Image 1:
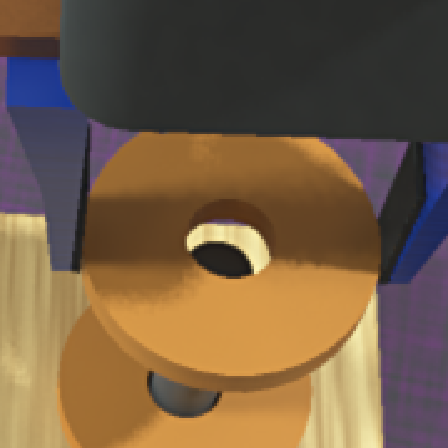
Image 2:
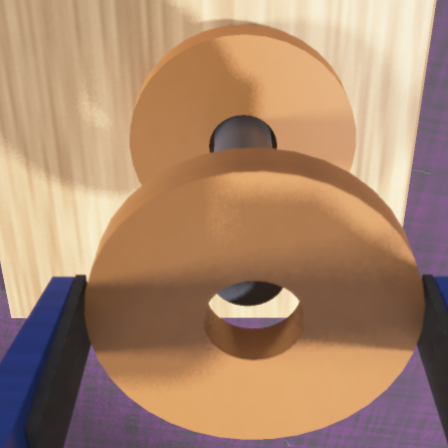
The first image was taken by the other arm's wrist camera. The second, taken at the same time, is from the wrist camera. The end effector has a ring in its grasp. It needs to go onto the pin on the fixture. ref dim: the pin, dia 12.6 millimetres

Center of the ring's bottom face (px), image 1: (225, 258)
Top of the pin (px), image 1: (217, 273)
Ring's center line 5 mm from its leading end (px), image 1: (229, 245)
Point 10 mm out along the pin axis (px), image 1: (225, 246)
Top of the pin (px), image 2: (248, 275)
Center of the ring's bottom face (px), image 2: (253, 291)
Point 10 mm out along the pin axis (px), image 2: (249, 314)
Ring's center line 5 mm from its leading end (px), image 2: (254, 311)
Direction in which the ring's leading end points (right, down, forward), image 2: [0.00, -0.52, 0.86]
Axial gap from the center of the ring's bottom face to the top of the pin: 5 mm
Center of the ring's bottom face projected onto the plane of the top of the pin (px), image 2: (252, 273)
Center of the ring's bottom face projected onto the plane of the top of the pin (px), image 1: (221, 271)
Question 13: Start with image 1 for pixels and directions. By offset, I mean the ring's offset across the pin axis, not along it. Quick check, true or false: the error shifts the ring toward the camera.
False
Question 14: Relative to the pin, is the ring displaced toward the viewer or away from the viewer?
Away from the viewer
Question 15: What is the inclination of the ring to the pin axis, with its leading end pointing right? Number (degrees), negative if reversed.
1
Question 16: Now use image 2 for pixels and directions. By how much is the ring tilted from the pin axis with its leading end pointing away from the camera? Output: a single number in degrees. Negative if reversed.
0
